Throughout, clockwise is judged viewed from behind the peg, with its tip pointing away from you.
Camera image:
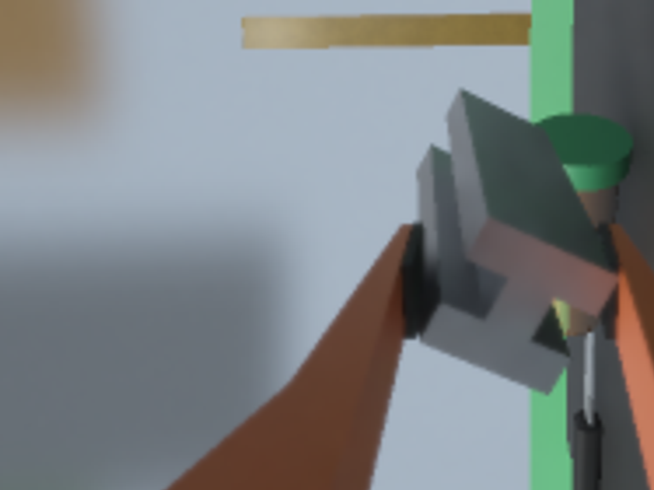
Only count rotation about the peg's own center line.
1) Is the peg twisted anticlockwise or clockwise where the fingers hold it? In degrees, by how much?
28° clockwise
